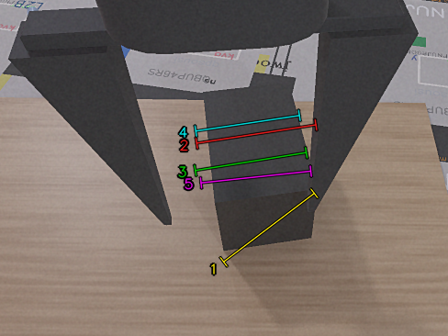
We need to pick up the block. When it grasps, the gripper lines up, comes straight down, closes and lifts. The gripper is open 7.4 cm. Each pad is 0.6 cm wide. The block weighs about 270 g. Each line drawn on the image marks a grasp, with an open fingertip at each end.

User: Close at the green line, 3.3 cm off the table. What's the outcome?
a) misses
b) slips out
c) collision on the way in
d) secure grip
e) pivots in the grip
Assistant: d
